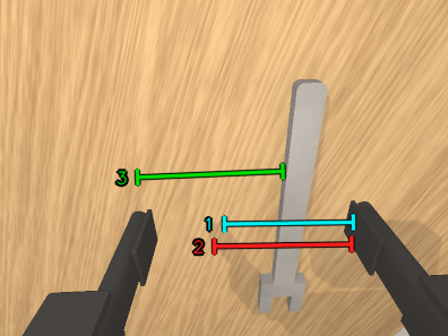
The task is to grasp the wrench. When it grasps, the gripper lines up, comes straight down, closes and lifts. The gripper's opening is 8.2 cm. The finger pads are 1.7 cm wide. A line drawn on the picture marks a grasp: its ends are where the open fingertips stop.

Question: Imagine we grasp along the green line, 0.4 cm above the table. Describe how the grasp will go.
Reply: A finger hits the wrench on the way in.
